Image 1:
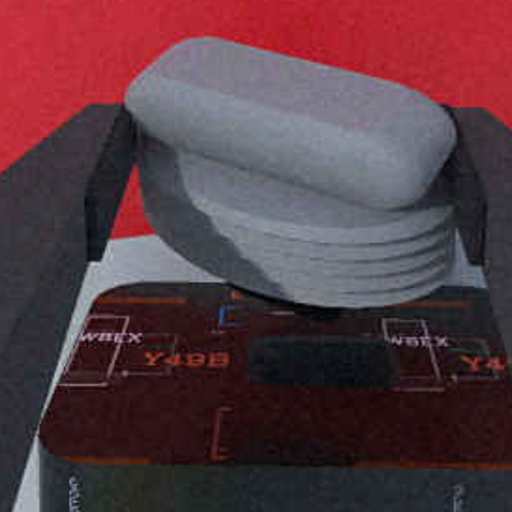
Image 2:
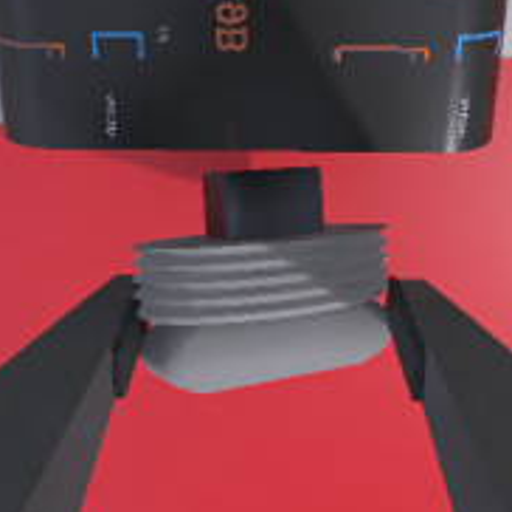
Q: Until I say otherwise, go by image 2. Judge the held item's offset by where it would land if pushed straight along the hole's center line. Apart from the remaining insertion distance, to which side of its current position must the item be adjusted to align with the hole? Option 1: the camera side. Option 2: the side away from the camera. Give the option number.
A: 2
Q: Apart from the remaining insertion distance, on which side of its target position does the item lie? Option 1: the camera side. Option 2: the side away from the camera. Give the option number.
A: 1
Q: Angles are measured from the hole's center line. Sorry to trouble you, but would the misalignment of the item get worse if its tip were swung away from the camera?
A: Yes
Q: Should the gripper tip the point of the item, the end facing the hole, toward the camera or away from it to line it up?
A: Toward the camera
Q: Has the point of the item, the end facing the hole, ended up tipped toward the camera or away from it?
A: Away from it
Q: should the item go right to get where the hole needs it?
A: no
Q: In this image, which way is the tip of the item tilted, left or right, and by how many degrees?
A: Left, 3 degrees
